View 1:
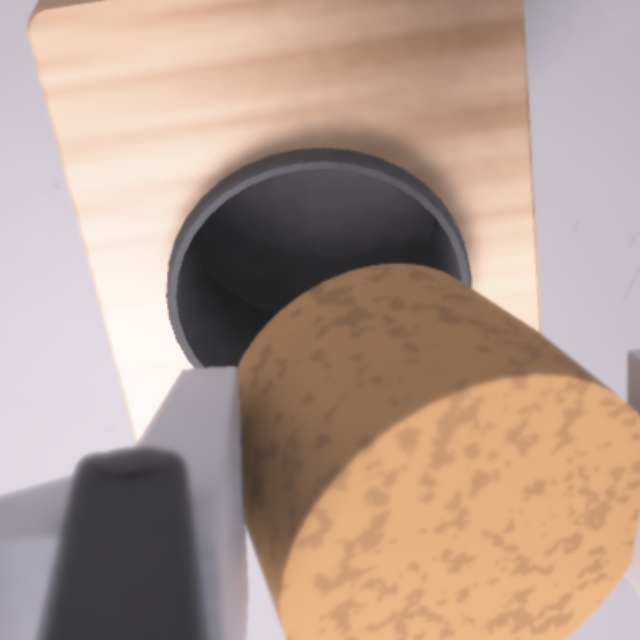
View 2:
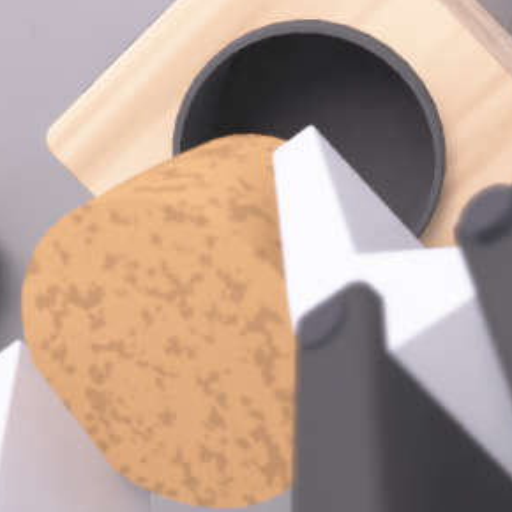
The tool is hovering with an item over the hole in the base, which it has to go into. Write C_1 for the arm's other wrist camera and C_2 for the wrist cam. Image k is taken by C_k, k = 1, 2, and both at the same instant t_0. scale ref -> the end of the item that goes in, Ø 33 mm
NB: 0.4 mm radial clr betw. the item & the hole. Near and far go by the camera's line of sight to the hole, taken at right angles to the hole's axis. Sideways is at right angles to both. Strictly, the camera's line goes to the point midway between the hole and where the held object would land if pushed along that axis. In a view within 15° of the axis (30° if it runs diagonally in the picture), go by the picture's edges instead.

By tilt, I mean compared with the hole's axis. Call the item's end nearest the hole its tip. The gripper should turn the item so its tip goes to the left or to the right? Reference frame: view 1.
So the tip goes to the right.

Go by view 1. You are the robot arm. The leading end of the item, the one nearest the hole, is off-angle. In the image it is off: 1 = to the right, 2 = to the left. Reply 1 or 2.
2

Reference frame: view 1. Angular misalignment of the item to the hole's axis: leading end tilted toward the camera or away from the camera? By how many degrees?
3° toward

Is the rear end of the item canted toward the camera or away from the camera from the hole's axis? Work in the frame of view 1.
away

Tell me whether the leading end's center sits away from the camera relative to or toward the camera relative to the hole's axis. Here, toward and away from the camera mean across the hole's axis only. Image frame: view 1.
toward

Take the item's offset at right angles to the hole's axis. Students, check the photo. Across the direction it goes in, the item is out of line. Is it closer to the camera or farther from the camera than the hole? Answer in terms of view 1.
Closer

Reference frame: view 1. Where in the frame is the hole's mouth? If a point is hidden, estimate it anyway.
(319, 299)

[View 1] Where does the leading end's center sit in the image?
(365, 394)

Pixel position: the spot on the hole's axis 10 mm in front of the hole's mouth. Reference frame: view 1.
(323, 345)

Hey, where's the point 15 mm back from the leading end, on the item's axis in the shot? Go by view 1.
(432, 488)

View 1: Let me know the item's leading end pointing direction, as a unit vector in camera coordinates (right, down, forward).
[-0.35, -0.48, 0.80]

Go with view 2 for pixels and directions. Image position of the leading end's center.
(269, 254)

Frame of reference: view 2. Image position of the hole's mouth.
(305, 159)

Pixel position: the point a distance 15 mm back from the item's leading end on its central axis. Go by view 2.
(208, 317)

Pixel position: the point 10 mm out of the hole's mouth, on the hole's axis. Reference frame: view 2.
(293, 178)

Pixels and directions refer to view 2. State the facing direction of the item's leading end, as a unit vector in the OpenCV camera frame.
[0.44, -0.36, 0.82]

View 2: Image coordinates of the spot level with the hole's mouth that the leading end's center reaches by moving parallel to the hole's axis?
(302, 196)

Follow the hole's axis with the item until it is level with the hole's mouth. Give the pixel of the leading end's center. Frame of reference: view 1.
(348, 270)

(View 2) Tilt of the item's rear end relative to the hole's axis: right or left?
left

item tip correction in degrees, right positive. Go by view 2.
-9

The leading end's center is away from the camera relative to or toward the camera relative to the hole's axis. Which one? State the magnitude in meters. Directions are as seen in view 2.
0.0046 m away

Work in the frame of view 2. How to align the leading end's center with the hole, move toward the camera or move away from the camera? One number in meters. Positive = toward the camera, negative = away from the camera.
0.0046
